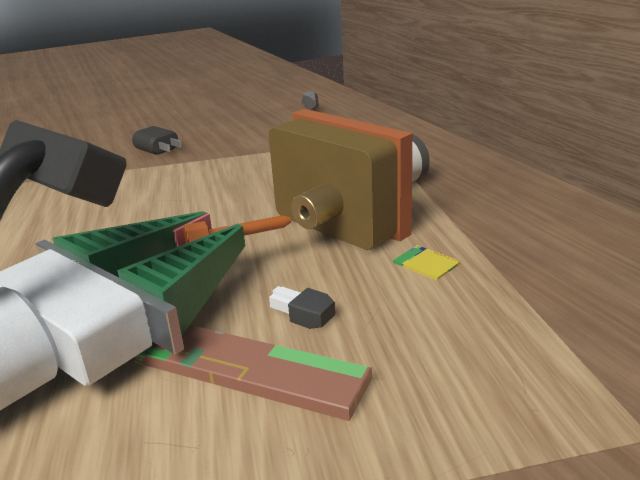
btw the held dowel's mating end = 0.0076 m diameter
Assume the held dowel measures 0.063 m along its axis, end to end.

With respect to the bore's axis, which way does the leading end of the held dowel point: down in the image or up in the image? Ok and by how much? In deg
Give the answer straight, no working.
14 degrees down

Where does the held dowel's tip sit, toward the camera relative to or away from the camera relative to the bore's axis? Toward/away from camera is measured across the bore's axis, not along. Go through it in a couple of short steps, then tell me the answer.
Leading end at (290, 220), bore at (303, 212)
Gap along the axis ≈ 8.6 mm
Pushed straight in, it lands at (300, 215)
Its miss has a component of 4.0 px away from the camera
Scale that way ≈ 1.01 px/mm
Offset = 4.0 / 1.01 = 4.0 mm
Final answer: Away

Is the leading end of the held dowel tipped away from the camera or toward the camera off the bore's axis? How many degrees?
20 degrees toward
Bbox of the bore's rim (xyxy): [299, 206, 308, 219]
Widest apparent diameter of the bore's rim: 13 px
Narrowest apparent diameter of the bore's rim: 8 px
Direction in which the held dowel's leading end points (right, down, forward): [0.93, -0.20, 0.31]
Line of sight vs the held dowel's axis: 74 degrees
